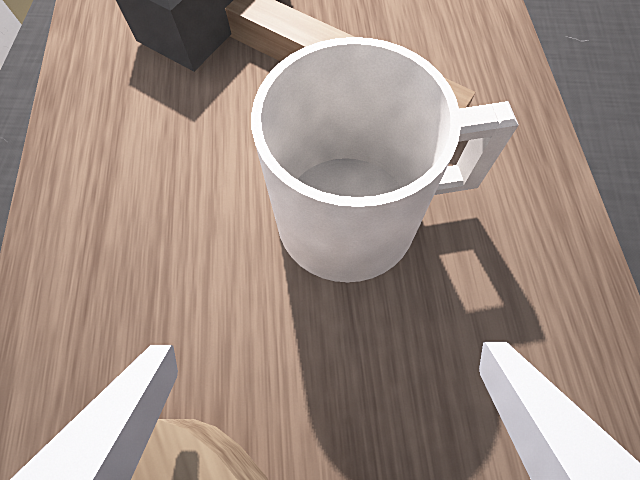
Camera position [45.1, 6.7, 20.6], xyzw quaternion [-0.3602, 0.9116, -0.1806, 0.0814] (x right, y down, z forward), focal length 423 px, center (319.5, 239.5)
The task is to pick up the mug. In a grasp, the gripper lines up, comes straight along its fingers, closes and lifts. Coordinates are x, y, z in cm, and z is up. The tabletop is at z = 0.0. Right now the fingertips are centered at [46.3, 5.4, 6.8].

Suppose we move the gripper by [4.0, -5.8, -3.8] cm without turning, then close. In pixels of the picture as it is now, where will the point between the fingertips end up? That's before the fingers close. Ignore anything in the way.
[350, 213]

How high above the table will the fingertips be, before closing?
3.0 cm

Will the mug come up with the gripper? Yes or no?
Yes

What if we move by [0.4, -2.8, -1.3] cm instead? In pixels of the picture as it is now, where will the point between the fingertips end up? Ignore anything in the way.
[370, 297]

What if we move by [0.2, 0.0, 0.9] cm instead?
[322, 348]

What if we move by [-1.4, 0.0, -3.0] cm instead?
[355, 394]

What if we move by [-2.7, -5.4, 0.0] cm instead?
[497, 292]

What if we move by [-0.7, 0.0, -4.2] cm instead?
[340, 382]

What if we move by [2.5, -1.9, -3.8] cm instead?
[315, 293]

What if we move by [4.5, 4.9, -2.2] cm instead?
[146, 378]

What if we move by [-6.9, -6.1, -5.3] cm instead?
[543, 380]
